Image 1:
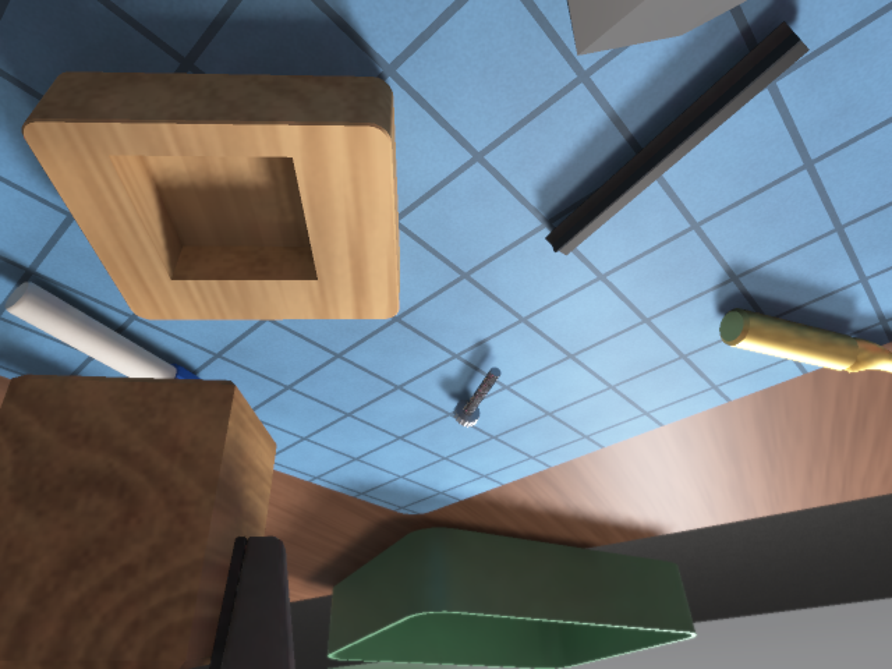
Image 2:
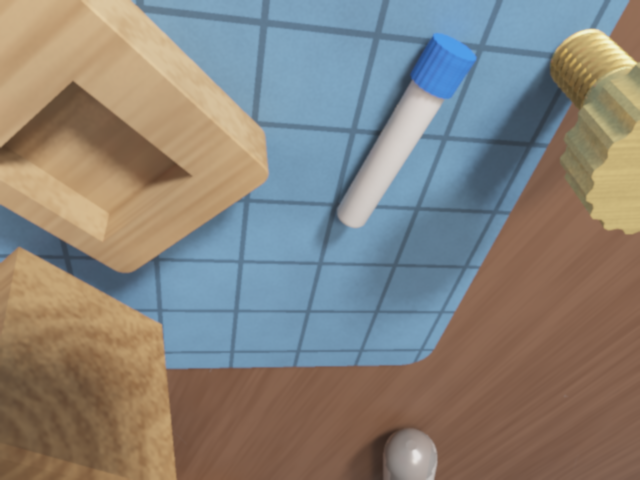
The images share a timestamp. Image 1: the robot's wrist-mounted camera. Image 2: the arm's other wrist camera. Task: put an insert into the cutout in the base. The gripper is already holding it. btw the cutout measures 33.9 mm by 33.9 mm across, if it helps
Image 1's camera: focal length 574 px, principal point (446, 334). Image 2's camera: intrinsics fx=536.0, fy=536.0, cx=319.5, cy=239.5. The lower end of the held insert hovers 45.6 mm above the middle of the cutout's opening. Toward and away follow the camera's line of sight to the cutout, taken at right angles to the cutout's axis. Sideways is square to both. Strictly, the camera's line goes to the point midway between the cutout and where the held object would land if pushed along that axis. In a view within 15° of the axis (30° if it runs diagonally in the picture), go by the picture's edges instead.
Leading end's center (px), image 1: (166, 410)
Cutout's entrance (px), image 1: (225, 225)
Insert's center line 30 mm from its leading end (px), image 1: (117, 618)
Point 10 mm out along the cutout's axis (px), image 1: (215, 258)
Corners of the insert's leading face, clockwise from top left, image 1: (26, 374), (231, 380), (270, 437), (115, 433)
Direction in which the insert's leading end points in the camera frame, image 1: [0.00, -0.89, 0.45]
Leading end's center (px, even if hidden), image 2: (40, 332)
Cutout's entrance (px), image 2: (89, 171)
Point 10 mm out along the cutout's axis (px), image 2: (82, 199)
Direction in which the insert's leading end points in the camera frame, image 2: [-0.28, -0.62, 0.73]
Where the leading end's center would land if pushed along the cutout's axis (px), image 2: (86, 174)
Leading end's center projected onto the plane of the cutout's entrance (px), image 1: (223, 220)
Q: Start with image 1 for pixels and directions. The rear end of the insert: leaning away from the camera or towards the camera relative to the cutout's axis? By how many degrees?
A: Away, 10°
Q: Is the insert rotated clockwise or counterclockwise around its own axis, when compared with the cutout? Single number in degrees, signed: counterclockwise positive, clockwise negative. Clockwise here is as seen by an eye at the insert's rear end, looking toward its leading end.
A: -2
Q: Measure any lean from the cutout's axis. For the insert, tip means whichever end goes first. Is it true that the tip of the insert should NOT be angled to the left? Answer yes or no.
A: yes
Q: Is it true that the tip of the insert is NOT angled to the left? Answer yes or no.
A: no
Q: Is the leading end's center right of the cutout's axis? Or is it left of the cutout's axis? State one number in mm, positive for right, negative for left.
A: -0.6
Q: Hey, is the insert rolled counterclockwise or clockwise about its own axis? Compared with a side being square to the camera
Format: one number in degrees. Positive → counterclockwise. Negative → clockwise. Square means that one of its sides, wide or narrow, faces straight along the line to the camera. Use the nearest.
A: 23
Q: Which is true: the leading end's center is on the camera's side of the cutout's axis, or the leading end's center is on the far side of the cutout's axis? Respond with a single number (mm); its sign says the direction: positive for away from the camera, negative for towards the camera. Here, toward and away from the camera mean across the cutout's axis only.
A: -1.2
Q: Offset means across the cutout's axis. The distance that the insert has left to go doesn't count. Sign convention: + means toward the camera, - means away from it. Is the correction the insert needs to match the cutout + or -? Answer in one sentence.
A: The correction is -.
